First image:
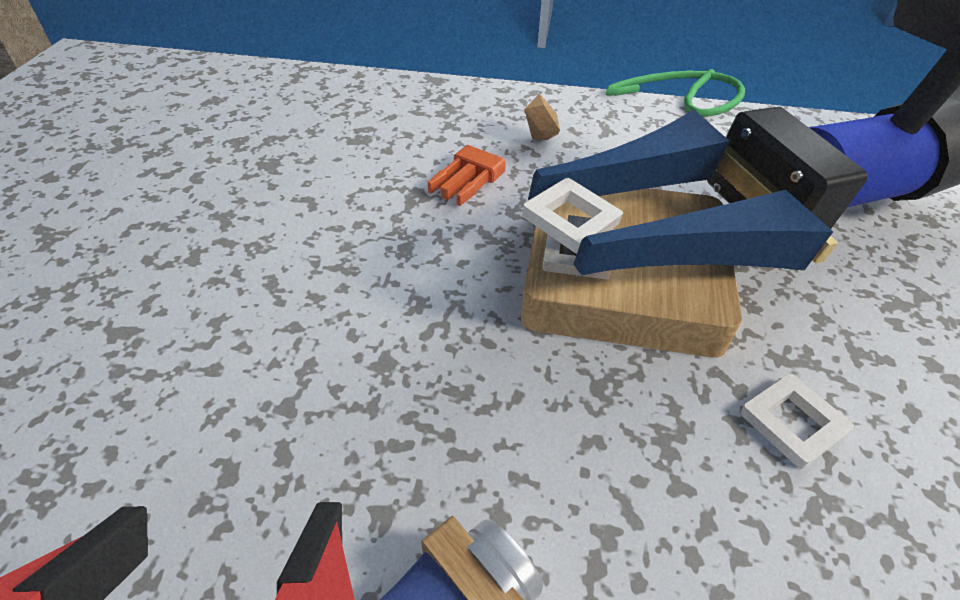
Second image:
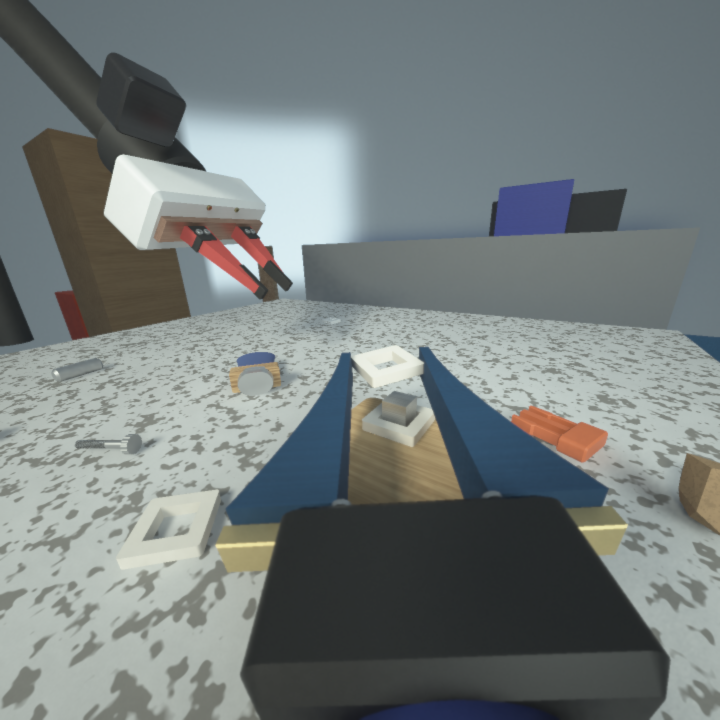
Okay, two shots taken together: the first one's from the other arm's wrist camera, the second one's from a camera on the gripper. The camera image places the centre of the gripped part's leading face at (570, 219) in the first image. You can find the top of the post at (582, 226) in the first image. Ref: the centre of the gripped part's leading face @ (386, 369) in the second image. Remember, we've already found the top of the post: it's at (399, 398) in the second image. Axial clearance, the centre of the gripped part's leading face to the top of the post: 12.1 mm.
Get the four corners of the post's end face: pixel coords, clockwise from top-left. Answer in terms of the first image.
(568, 214), (599, 218), (597, 238), (565, 234)
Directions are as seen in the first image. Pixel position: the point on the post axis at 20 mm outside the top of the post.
(589, 189)
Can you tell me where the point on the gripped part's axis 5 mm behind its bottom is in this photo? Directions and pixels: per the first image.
(573, 210)
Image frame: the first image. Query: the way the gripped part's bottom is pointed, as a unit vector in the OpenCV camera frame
[-0.12, 0.66, 0.74]
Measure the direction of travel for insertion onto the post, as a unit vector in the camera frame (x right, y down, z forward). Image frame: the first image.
[-0.02, 0.68, 0.74]
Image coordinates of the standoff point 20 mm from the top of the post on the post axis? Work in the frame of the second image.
(400, 363)
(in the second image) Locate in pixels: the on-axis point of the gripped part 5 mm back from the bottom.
(385, 361)
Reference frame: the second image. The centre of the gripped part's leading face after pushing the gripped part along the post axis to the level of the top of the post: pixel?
(386, 389)
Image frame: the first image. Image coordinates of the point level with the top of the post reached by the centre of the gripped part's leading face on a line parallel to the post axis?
(566, 241)
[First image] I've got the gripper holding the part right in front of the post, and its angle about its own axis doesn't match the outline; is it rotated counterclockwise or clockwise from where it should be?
It's rotated 34° clockwise from where it should be.
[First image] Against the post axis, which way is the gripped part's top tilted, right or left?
Right
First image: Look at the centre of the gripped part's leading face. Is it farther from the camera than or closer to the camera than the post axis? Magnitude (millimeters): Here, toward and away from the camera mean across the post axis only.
Closer, 12 mm
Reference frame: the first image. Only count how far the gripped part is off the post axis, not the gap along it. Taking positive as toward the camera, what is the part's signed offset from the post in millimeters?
+12 mm
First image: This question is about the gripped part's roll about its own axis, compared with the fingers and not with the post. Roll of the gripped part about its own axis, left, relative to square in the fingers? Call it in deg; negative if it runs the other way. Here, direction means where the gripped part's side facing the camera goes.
-24
